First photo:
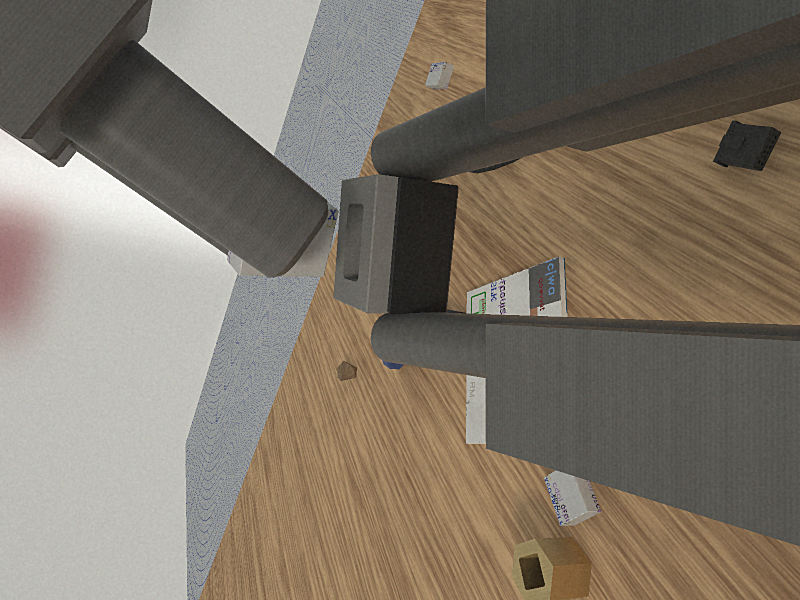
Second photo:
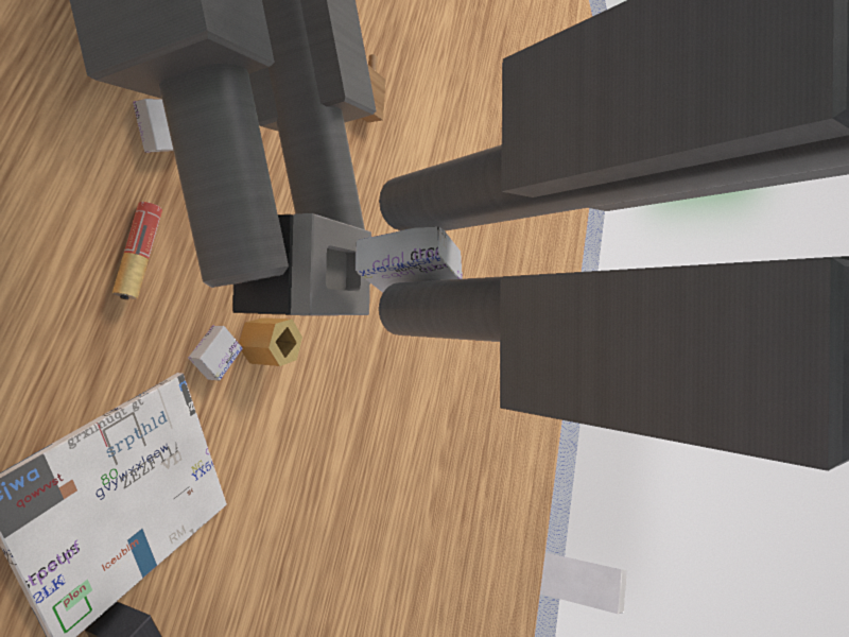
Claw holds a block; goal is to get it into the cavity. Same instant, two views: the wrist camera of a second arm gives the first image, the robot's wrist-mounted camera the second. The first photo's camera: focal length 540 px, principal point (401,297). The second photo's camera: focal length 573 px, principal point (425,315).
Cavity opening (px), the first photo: (352,242)
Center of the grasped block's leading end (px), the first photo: (323,238)
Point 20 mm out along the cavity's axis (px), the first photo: (278,236)
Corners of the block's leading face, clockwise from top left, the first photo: (322,198), (339,210), (324,278), (308,263)
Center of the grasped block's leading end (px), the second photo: (371,268)
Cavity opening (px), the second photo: (344,269)
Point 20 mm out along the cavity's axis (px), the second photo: (412,270)
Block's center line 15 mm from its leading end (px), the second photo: (423,258)
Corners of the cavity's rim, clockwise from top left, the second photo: (326,244), (361,252), (360,291), (325,288)
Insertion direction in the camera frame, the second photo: [-0.94, -0.03, 0.33]
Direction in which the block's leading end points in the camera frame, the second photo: [-0.93, 0.15, 0.32]
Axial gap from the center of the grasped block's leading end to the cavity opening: 8.3 mm
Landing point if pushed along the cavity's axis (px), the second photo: (343,268)
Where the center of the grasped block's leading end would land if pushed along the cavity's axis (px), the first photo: (353,240)
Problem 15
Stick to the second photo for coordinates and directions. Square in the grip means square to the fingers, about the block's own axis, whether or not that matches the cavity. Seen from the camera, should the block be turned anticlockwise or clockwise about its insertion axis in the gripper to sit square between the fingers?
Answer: Anticlockwise
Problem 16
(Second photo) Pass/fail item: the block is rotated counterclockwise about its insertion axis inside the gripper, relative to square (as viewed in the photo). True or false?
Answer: False
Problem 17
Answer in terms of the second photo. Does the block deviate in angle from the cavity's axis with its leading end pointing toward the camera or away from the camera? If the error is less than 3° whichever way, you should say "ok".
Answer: ok
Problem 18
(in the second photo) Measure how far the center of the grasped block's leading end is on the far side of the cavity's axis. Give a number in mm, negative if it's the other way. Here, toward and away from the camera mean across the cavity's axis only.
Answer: -0.4
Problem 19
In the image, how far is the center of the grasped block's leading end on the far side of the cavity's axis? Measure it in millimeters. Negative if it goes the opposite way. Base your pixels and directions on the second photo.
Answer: -0.4
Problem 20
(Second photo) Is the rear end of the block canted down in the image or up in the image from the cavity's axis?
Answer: Up
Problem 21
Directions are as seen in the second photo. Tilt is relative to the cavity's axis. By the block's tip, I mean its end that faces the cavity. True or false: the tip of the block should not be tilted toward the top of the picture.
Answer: False
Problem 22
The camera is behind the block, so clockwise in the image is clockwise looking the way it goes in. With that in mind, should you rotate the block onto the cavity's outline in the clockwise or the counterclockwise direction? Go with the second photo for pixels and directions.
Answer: Rotate it in the counterclockwise direction.
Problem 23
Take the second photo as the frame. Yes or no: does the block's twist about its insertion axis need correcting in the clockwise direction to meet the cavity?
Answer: No
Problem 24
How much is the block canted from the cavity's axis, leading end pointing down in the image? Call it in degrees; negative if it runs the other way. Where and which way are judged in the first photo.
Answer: 0
